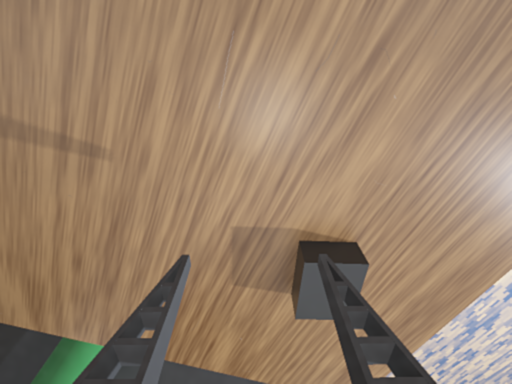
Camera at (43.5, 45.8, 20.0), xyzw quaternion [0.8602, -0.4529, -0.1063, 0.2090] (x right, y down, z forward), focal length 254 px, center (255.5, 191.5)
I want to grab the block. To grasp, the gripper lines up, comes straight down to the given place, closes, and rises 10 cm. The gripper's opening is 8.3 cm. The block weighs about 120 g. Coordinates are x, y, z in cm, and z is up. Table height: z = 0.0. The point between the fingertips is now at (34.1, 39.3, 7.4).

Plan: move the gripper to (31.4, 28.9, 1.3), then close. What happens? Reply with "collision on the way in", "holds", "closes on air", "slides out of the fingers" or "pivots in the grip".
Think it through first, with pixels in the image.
Open fingertips: (283, 279) and (365, 279)
Their height above the table: 1.3 cm
Way in: clear.
The fingers overlap it by 1.8 cm from their tips.
Width at the pads: 5.7 cm
Once gripped, the pads press on it head-on.
Weight: about 120 g
Center of mass: (325, 281), 0.1 cm horizontally from the middle of where it's gripped
The pads can hold that.
Answer: holds
